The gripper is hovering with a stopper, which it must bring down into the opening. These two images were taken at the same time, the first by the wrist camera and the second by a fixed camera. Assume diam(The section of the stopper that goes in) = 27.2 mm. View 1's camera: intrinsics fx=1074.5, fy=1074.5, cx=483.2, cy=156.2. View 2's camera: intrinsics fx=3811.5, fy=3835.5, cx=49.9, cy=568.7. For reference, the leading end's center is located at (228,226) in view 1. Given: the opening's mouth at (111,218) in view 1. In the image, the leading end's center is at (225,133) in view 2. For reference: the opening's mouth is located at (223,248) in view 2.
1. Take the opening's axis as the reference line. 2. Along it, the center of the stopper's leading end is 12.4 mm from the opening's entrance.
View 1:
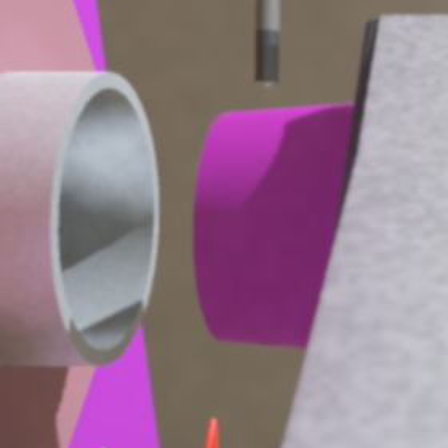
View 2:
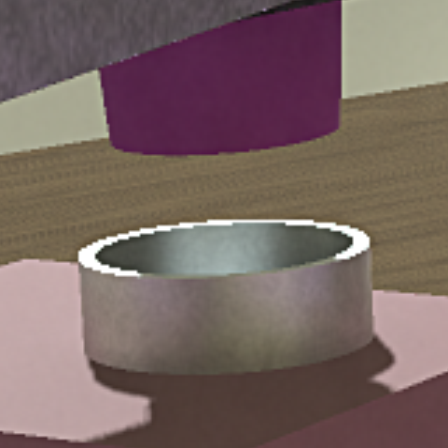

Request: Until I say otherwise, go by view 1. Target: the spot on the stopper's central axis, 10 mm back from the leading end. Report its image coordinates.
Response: (320,226)

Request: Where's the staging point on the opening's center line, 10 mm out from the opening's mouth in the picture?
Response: (204,218)

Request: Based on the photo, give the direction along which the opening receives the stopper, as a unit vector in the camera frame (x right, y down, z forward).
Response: [-1.00, 0.00, 0.02]

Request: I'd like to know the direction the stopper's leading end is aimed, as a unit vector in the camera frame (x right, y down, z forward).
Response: [-1.00, 0.00, 0.04]

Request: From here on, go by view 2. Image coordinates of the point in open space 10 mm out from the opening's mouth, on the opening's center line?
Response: (218,155)

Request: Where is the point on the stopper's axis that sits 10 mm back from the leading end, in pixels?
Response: (217,39)

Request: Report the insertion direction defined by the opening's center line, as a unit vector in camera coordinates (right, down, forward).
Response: [0.06, 0.96, 0.27]

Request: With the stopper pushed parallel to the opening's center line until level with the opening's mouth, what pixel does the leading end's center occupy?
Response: (231,249)

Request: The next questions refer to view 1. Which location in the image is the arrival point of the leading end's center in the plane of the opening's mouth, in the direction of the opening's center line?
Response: (113,226)

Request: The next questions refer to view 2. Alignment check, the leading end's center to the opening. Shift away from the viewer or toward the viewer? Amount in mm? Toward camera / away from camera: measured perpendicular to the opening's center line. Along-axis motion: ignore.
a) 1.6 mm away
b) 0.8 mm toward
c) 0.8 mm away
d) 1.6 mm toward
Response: c

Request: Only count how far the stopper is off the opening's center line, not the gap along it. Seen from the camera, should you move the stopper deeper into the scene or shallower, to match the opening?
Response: Deeper

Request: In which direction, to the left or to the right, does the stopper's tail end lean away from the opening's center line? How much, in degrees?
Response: Left, 1°

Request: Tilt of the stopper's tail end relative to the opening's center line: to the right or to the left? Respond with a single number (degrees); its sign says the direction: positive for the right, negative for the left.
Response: -1

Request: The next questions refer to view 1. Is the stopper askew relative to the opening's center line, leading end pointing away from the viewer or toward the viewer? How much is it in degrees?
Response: Away, 1°
